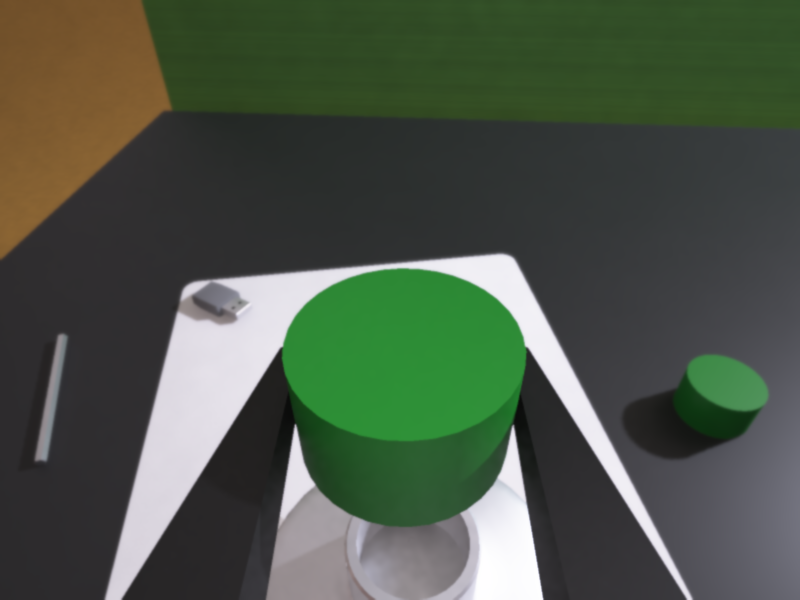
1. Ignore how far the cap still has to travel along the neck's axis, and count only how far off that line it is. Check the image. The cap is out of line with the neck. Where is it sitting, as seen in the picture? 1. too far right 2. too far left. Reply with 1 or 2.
2
